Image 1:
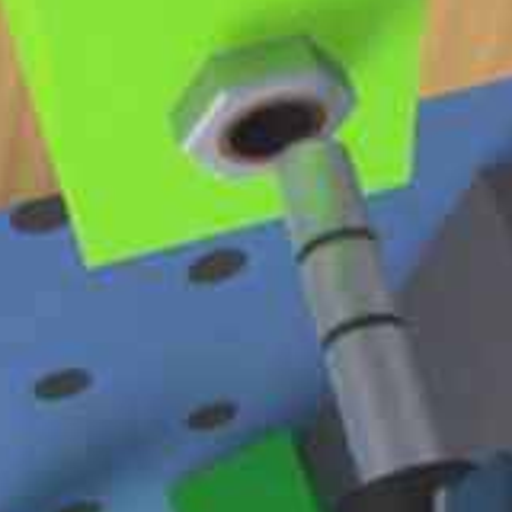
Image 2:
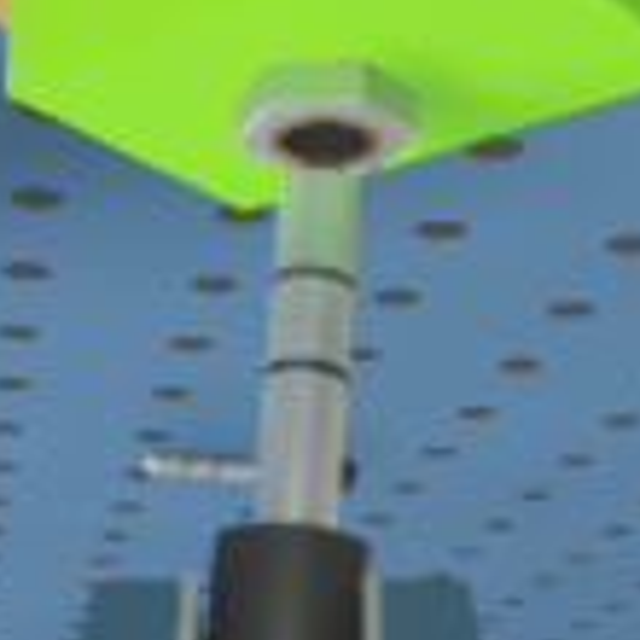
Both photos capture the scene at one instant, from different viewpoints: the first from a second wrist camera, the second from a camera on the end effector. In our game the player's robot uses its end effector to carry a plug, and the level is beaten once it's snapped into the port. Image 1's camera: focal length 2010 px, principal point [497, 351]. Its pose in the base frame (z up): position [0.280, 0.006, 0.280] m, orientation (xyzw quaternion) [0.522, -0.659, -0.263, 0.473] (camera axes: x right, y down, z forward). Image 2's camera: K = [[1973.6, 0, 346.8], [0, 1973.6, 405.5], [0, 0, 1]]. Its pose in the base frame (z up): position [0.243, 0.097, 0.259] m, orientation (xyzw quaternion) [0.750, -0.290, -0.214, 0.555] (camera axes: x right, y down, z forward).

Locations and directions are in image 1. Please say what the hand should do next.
Tilt the plug's back end 4 deg right, pivoting on its tip. Shift the plug 2.0 mm left and 2.5 mm toward the camera. Then slide it straight in.
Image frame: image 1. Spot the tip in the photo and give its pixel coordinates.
[307, 151]
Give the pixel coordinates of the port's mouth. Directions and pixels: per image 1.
[272, 129]
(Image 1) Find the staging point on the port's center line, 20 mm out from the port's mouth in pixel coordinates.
[354, 346]
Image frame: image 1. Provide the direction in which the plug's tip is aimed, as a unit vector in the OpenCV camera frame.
[-0.29, -0.87, 0.39]
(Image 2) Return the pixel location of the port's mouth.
[325, 141]
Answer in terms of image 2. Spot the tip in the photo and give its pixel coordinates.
[322, 174]
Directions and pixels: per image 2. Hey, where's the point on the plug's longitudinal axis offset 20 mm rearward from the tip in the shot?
[303, 415]
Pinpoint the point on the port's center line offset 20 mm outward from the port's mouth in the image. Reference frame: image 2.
[324, 388]
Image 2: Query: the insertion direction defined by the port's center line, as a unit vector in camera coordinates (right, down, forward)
[0.00, -0.96, 0.29]
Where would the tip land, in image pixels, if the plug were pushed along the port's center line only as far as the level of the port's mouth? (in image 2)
[322, 158]
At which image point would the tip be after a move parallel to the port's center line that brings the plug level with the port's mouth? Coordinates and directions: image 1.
[302, 137]
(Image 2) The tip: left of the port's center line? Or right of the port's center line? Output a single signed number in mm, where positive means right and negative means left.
-0.2
